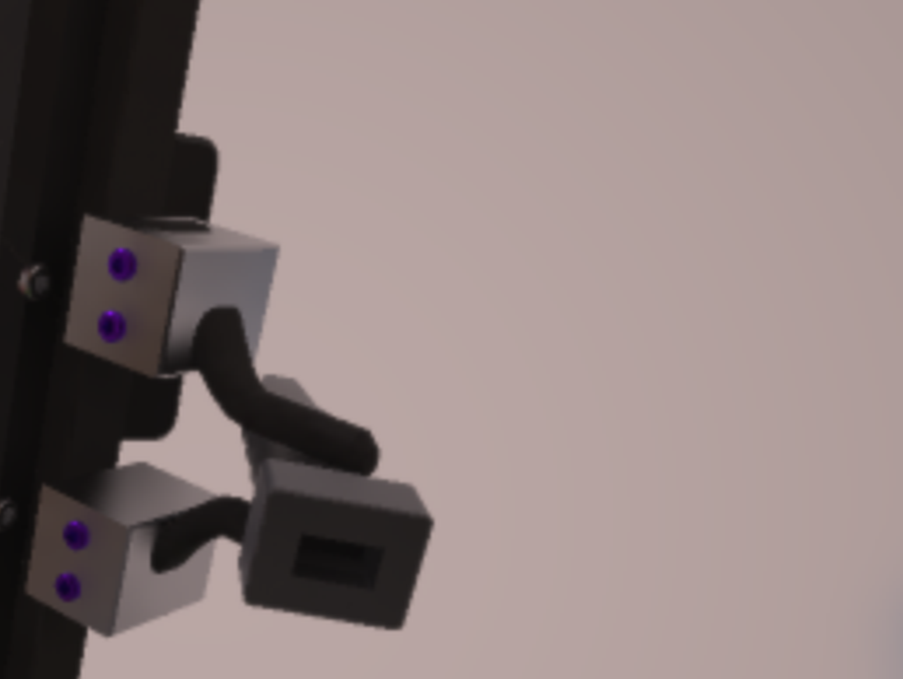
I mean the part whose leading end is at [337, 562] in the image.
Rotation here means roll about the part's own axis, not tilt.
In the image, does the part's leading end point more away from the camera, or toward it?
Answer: toward
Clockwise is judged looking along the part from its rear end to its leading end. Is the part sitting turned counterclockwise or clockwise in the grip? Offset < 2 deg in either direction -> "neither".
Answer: neither
